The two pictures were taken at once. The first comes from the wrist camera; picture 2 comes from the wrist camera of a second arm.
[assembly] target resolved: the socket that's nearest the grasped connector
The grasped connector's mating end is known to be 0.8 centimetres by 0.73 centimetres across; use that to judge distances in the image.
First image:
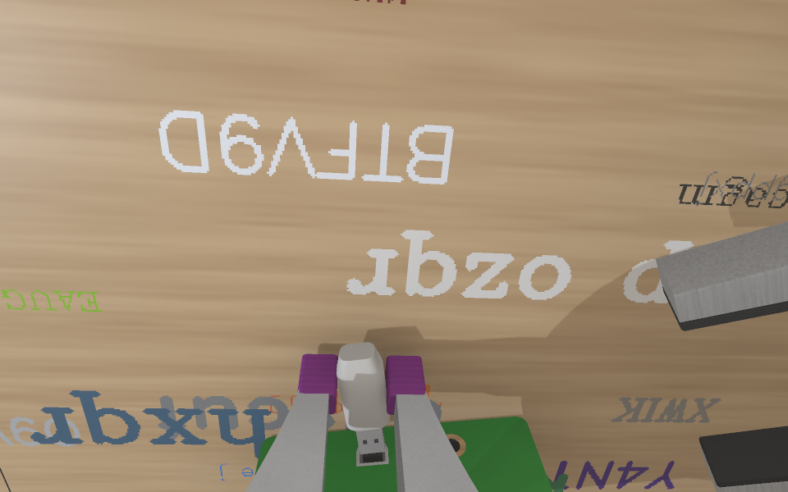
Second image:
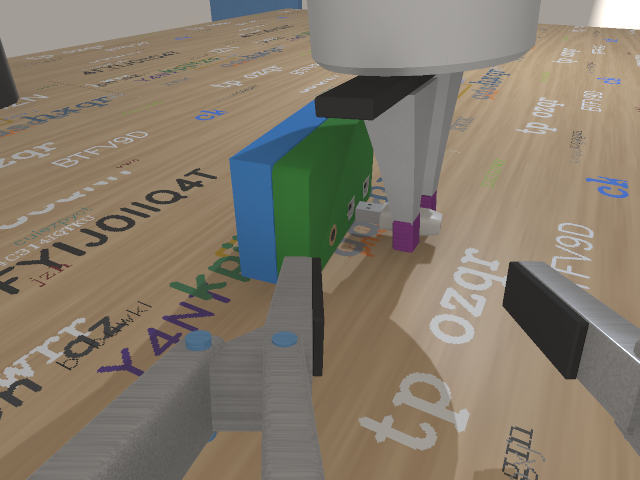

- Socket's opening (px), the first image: [372, 452]
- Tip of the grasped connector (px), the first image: [372, 444]
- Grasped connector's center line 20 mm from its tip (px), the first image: [365, 399]
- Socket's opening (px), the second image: [351, 208]
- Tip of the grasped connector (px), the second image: [356, 211]
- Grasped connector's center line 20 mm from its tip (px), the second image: [398, 217]
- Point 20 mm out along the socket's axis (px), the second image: [392, 216]
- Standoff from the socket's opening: 3.1 mm
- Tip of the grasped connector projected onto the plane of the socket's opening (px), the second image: [350, 210]
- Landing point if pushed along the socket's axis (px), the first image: [373, 450]

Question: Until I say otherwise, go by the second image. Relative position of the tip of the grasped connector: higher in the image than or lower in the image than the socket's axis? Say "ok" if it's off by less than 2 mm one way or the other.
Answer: ok

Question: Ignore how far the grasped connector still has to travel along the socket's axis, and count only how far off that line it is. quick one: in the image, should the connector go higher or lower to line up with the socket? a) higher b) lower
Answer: a

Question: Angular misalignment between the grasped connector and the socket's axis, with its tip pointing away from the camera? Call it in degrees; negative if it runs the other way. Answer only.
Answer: -2

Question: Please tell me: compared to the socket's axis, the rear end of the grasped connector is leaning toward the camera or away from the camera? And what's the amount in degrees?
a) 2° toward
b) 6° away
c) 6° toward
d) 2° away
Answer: d

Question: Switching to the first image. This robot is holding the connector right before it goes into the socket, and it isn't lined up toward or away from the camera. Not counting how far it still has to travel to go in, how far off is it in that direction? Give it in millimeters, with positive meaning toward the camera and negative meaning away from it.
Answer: -0.6 mm

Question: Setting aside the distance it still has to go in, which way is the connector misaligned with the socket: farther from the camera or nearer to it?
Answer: Farther

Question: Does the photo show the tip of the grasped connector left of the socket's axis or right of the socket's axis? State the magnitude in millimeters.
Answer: Right, 0.4 mm
